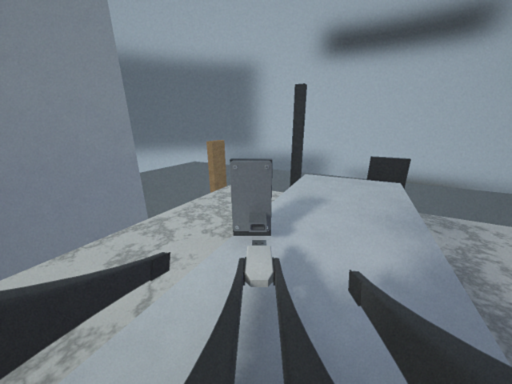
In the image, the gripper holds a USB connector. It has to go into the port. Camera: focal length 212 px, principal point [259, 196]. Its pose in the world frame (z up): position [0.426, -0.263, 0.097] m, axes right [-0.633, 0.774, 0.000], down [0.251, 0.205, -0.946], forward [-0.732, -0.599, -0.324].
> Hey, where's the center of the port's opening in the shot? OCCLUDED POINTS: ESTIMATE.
[257, 227]
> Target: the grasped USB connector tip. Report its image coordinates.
[259, 242]
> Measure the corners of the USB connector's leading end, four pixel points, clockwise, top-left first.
[252, 239], [266, 239], [266, 244], [252, 244]
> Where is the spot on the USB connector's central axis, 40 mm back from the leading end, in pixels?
[259, 274]
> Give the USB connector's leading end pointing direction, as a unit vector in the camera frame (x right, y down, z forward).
[0.00, -0.33, 0.95]
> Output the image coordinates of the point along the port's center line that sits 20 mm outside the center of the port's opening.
[257, 237]
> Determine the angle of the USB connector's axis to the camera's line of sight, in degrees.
31°
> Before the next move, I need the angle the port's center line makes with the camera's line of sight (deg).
27°
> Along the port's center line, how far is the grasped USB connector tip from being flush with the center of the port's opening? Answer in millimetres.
32.1 mm
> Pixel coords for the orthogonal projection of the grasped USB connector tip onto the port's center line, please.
[257, 244]
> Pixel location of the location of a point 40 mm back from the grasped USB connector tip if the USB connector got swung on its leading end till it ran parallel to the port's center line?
[259, 274]
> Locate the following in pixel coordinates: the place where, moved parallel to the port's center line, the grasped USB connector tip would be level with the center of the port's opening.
[259, 224]
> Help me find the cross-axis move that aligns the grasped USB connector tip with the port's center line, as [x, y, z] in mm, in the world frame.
[0.9, -1.1, -2.6]
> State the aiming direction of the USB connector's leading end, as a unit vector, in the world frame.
[-0.77, -0.63, 0.00]
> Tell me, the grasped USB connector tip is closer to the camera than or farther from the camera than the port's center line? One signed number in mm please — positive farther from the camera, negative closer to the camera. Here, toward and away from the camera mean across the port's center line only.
-2.7
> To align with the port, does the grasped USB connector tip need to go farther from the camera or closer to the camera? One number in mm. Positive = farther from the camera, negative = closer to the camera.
2.7
